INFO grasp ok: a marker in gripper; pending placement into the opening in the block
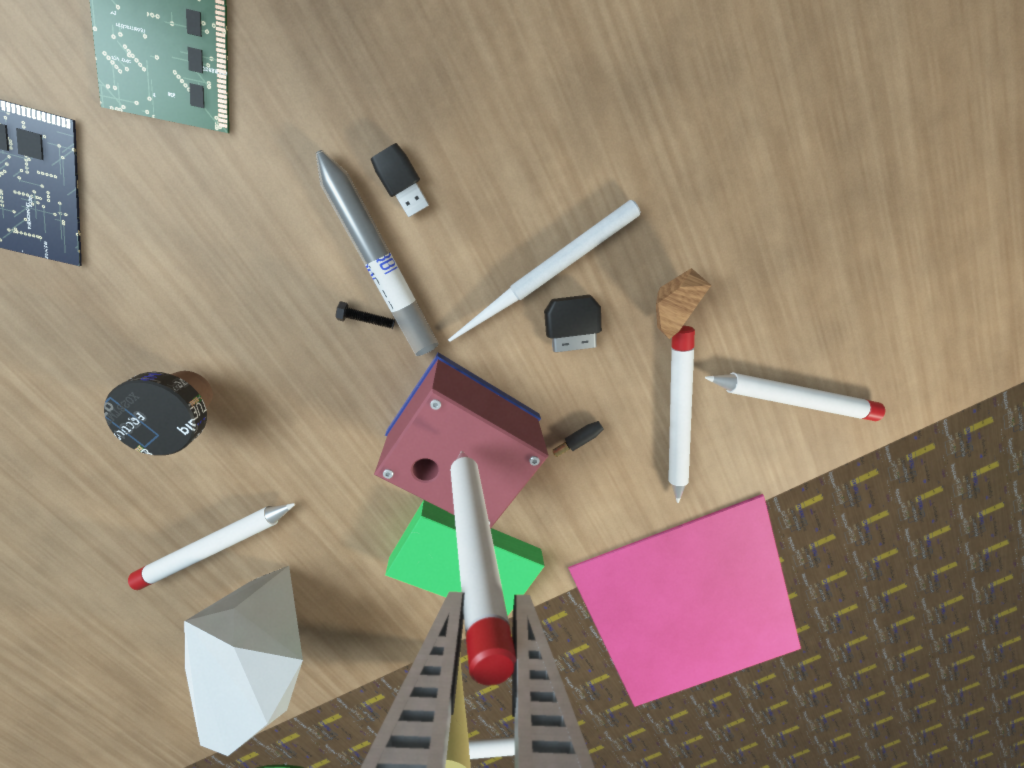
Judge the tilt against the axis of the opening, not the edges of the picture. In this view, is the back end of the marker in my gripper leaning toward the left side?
No
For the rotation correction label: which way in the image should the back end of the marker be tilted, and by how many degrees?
Left, 5°
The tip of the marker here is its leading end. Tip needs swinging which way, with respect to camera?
Toward the camera.
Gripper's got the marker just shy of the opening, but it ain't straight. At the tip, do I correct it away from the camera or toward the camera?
Toward
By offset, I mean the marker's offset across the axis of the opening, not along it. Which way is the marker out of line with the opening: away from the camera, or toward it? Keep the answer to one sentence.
It is out of line toward the camera.
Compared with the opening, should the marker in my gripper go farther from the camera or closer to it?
It should go farther from the camera.
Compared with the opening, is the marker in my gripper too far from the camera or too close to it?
It's too close to the camera.
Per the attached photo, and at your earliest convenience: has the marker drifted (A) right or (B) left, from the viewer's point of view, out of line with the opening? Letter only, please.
A
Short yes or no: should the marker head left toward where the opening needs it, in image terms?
Yes
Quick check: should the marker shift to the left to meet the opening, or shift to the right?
It should shift to the left.
